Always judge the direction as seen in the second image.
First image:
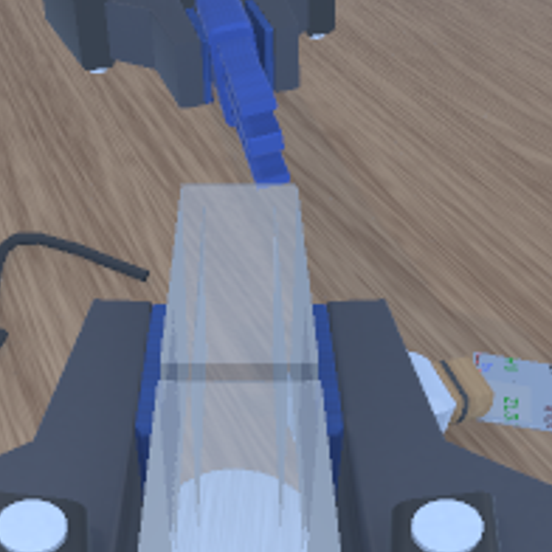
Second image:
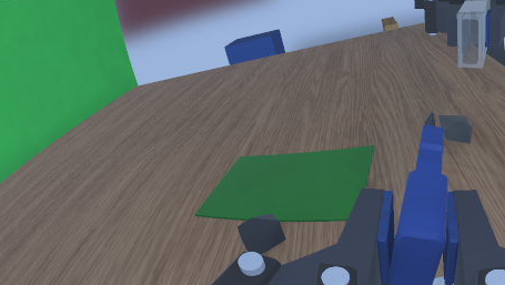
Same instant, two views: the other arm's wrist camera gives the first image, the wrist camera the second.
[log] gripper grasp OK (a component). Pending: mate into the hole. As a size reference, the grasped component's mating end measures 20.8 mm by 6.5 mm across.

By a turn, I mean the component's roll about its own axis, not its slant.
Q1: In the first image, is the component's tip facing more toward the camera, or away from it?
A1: Toward

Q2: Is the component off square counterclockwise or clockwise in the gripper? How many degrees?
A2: 7° clockwise

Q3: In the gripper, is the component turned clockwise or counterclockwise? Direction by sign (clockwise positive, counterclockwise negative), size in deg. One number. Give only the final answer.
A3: +7
